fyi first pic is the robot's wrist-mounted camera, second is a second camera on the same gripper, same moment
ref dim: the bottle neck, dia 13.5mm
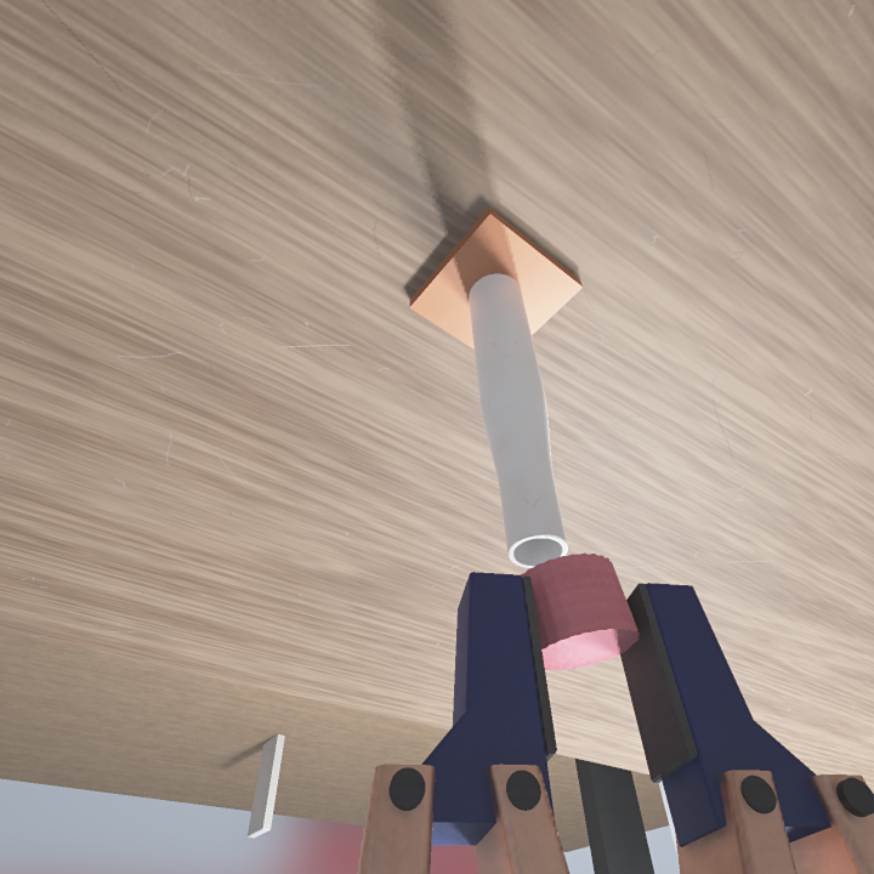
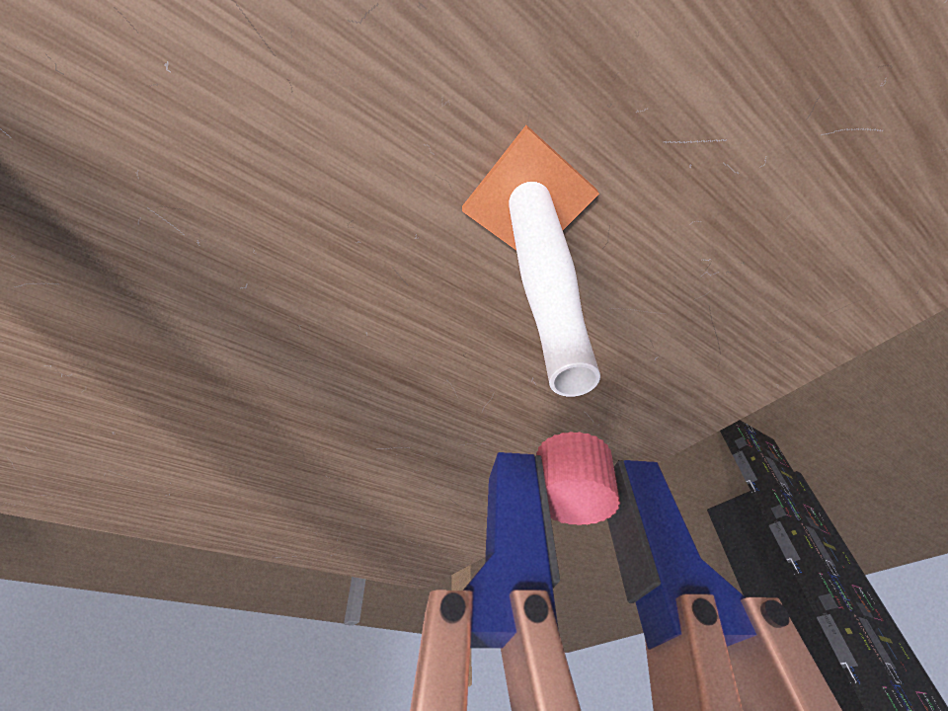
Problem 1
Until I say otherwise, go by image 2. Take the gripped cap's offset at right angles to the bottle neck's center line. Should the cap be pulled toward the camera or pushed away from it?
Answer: pulled

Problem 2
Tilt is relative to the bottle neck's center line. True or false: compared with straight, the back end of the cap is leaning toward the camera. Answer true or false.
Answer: true

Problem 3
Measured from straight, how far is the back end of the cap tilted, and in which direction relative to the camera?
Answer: 8°, toward the camera

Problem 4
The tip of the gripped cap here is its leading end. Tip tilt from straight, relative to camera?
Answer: 8° away from the camera.

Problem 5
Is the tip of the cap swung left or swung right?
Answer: It's swung right.

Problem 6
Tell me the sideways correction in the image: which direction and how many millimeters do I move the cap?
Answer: Right, 4.8 mm

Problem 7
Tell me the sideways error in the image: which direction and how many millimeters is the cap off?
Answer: Left, 4.8 mm

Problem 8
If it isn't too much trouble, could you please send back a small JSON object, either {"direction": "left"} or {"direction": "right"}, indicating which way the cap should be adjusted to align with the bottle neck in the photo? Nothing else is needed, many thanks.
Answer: {"direction": "right"}
